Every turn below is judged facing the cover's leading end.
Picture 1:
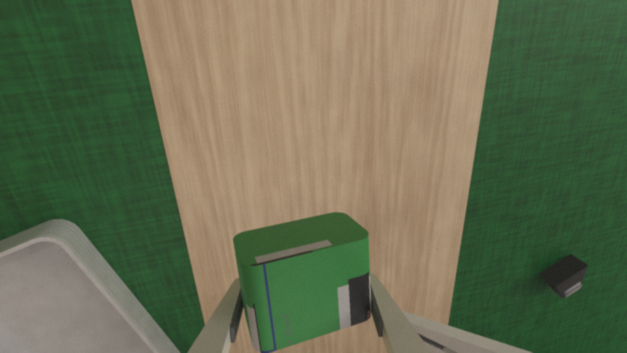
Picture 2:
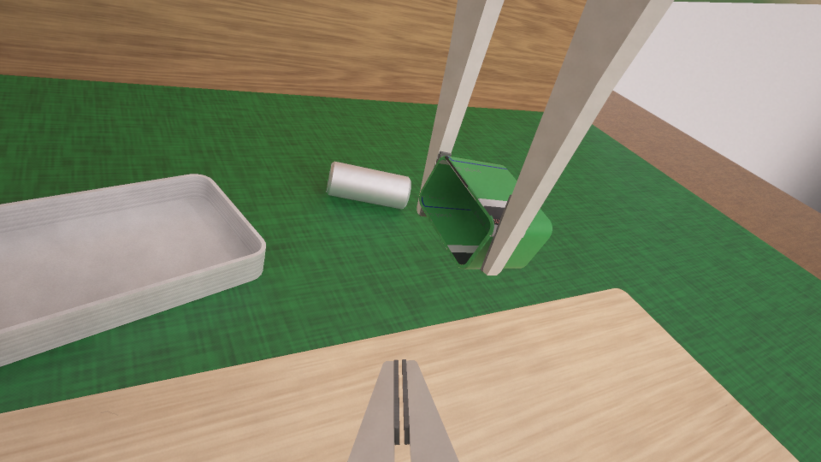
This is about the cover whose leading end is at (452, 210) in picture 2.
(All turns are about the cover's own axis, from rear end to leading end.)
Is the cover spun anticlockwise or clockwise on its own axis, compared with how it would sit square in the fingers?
Clockwise

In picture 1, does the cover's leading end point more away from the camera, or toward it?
Away
